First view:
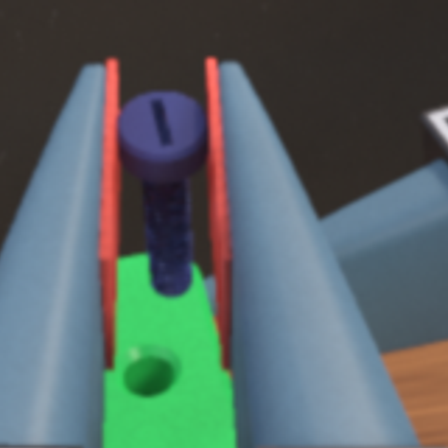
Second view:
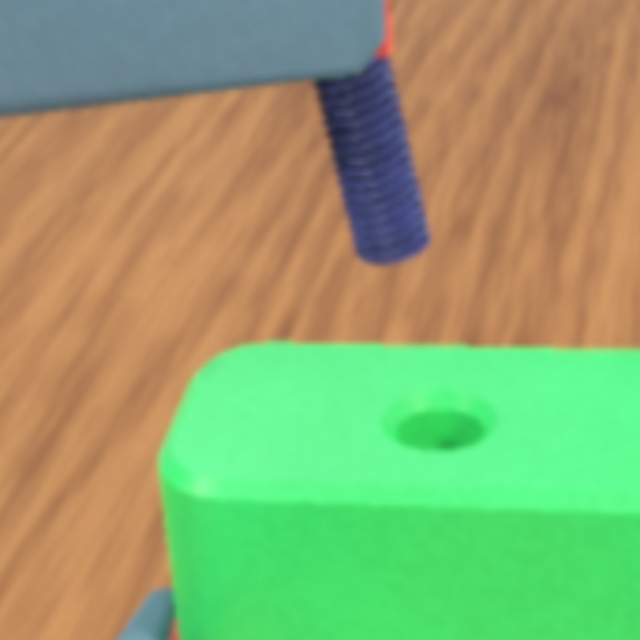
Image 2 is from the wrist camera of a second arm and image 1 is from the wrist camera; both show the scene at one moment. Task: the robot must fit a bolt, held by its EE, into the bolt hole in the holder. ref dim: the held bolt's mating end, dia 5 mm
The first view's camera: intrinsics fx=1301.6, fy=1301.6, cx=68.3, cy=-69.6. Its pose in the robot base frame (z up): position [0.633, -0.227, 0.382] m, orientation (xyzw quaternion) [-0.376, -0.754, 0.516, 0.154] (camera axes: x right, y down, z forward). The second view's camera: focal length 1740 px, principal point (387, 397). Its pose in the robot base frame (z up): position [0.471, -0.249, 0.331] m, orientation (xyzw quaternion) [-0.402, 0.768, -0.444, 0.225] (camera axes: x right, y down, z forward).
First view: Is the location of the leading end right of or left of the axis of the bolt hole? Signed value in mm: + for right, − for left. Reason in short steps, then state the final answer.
Leading end at (171, 281), bolt hole at (147, 370)
Gap along the axis ≈ 15.2 mm
Pushed straight in, it lands at (186, 377)
Its miss has a component of 36.4 px right
Scale that way ≈ 8.49 px/mm
Offset = 36.4 / 8.49 = 4.3 mm
Answer: 4.3

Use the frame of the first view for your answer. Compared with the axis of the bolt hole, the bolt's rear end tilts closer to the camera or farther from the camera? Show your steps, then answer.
Leading end at (171, 281)
20 mm back along its center line: (163, 158)
If it were straight, that would be at (149, 138)
The difference has a component of 20.4 px closer to the camera
At about 6.0 px/mm, that's 20.4 / 6.0 = 3.4 mm
Its rear end leans asin(3.4 / 20) = 10° that way, so its leading end points farther from the camera
Answer: closer

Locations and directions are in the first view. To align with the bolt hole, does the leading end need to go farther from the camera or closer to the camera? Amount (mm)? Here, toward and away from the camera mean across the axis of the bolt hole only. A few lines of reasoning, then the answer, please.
The first view: leading end at (171, 281), bolt hole at (147, 370)
The second view: leading end at (394, 247), bolt hole at (439, 420)
Let g be the gap along the axis, d the offset away from the first view's camera, and s the offset to the right in the first view
s ≈ 4.3 mm
In the first view it looks 8.9 mm out along the axis: 0.69 g + 0.73 d - 0.01 s = 8.9
In the second view it looks -2.6 mm across the axis (right is positive): 0.99 d - 0.15 s = -2.6
Solving: g = 15.1 mm, d = -2.0 mm
Answer: 2.0 mm farther

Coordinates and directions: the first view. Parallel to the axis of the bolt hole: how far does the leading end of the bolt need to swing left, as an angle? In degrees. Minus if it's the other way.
-3

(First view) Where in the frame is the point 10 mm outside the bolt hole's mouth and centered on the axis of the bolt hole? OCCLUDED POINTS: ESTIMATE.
(137, 308)

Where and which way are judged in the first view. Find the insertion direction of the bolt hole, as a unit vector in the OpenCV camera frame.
[0.15, 0.87, 0.46]

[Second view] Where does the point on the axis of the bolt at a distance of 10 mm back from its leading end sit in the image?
(359, 102)

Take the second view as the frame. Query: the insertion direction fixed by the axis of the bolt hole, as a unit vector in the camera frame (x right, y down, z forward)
[0.04, 0.86, 0.50]

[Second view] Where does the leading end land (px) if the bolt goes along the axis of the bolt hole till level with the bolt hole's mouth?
(402, 451)

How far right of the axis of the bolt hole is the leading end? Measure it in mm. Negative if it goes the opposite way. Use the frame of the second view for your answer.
-2.6

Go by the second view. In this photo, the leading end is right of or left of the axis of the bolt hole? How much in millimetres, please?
2.6 mm left
